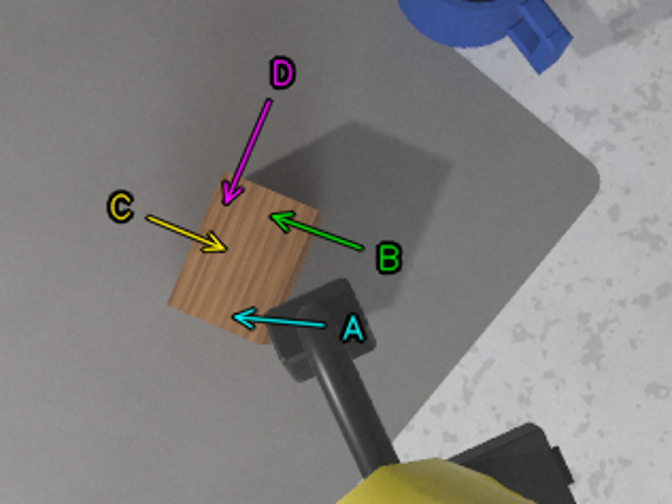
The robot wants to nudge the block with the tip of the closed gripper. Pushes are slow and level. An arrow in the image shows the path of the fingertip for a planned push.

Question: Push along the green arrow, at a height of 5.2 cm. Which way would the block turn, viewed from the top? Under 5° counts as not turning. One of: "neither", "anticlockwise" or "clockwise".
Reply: anticlockwise

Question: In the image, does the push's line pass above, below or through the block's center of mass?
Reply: Above it

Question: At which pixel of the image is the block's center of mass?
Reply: [247, 260]

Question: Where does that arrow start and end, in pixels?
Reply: From [361, 248] to [273, 216]
